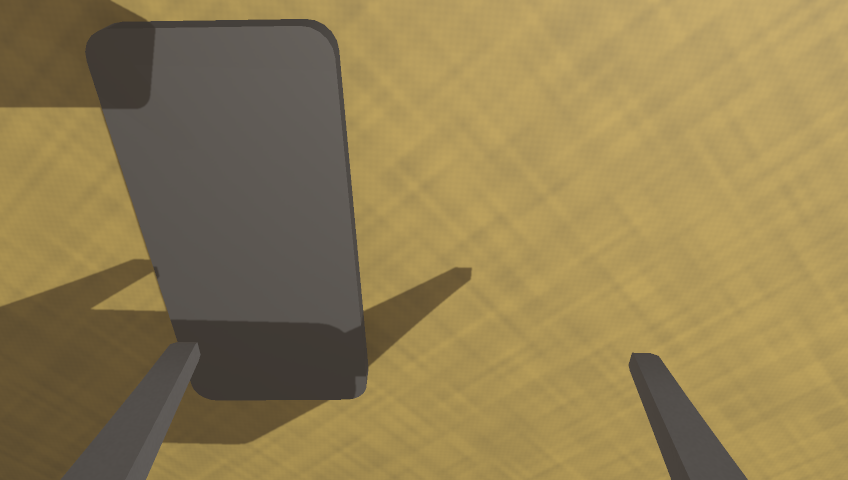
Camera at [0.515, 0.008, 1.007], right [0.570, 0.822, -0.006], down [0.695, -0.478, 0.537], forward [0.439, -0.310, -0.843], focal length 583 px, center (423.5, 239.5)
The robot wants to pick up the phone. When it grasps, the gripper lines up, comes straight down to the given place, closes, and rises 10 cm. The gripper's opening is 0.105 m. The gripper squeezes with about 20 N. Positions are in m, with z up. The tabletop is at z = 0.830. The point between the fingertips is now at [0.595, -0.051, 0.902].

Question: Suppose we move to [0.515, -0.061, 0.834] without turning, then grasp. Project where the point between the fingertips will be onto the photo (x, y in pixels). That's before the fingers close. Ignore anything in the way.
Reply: [228, 30]

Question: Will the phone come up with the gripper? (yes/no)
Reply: no

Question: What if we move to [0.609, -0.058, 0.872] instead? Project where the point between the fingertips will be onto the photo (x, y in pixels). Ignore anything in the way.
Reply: [424, 321]

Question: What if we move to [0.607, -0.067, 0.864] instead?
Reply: [398, 312]
